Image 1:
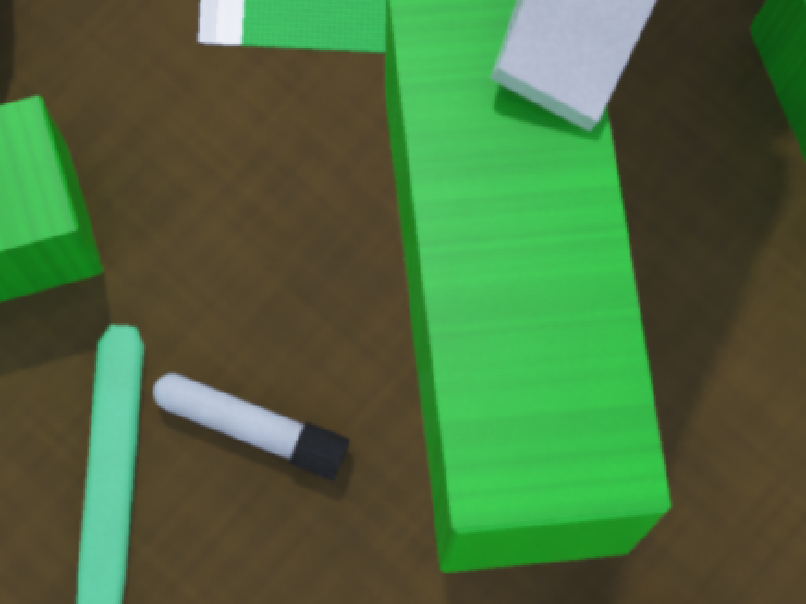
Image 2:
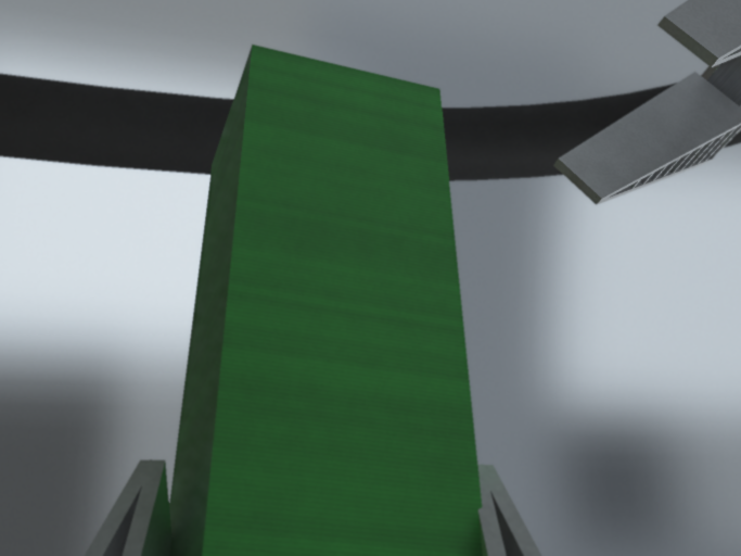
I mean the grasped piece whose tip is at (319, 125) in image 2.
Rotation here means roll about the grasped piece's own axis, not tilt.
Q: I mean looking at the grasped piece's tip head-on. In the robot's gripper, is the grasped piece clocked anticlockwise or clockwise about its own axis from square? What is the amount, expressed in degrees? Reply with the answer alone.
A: anticlockwise, 17 deg
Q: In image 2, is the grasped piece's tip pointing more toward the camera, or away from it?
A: away
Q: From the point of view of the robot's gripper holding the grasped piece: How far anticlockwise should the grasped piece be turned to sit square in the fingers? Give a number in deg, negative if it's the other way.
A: 17
